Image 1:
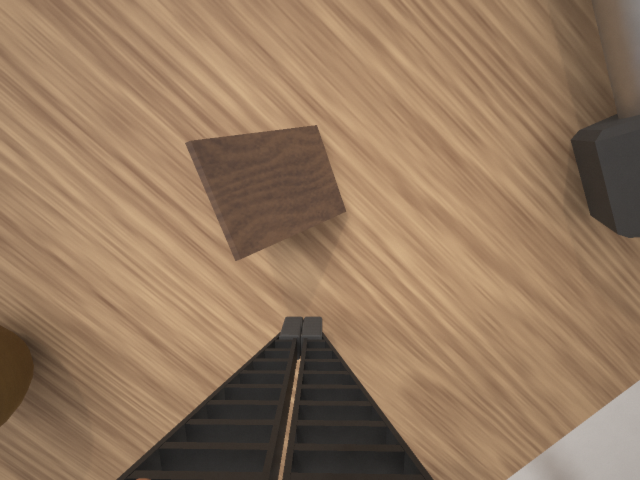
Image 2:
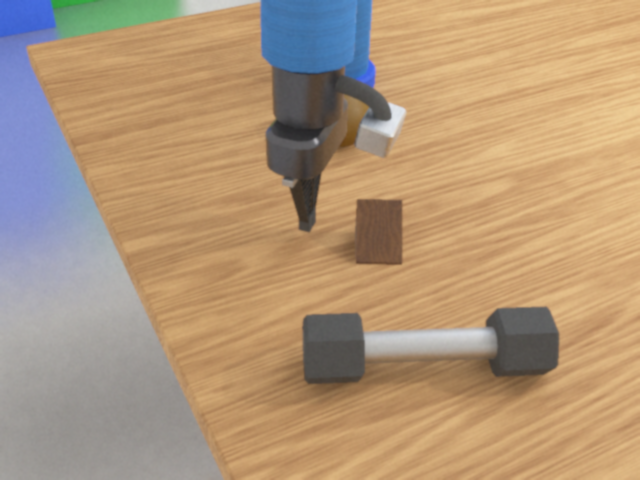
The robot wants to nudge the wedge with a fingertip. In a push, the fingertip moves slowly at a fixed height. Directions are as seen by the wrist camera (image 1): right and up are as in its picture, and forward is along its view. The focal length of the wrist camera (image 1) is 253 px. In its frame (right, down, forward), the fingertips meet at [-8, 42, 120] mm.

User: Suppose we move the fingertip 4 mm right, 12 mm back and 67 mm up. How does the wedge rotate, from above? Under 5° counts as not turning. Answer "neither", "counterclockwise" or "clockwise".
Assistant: counterclockwise

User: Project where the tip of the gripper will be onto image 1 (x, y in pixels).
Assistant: [310, 180]

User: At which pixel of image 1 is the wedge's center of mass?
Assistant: [271, 189]

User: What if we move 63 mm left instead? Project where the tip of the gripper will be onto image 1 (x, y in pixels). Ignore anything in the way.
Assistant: [172, 327]

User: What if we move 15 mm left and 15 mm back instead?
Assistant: [265, 339]
